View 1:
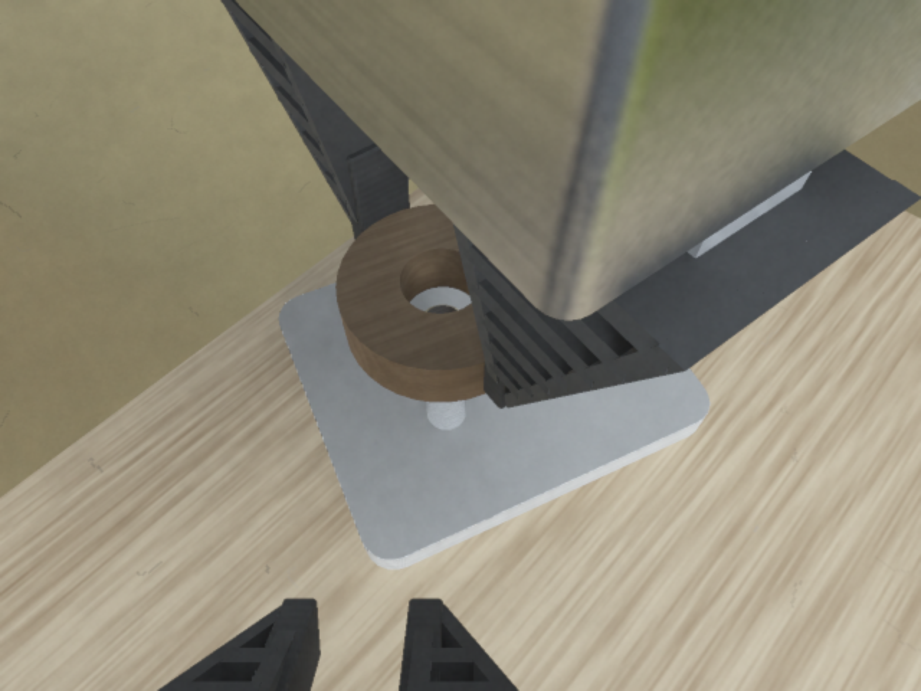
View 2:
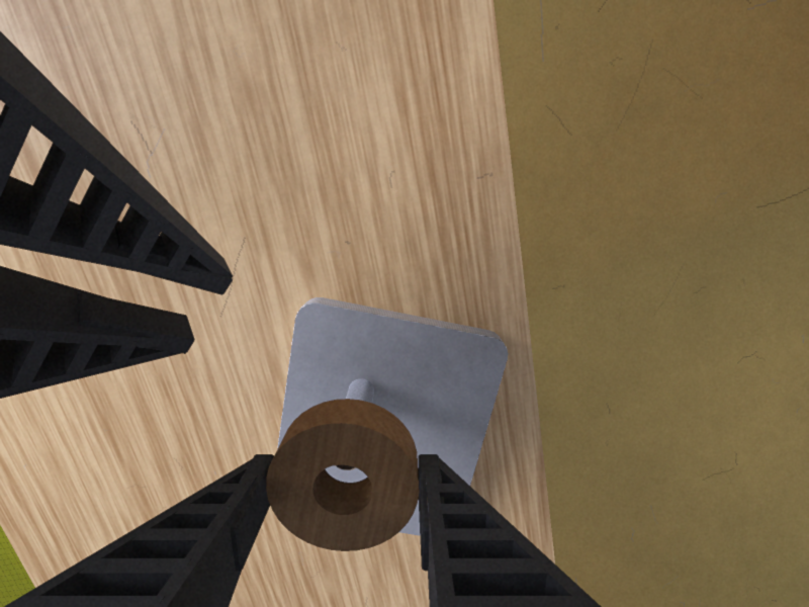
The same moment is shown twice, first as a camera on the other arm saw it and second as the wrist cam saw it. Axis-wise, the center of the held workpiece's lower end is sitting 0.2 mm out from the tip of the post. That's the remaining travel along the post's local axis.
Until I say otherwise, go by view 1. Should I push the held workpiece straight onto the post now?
Yes. It's lined up and straight, so guide it straight on.
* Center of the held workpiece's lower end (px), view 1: (442, 317)
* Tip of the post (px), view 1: (442, 321)
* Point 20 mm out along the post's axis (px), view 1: (440, 264)
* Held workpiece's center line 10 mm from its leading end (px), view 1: (441, 290)
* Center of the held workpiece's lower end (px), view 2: (349, 459)
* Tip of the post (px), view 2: (346, 457)
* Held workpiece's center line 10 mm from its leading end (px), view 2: (344, 481)
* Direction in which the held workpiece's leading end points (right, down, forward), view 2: [0.00, -0.27, 0.96]
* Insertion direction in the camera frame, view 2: [0.00, -0.26, 0.96]
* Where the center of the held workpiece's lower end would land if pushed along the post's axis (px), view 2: (349, 459)
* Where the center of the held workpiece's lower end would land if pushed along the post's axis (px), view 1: (442, 317)
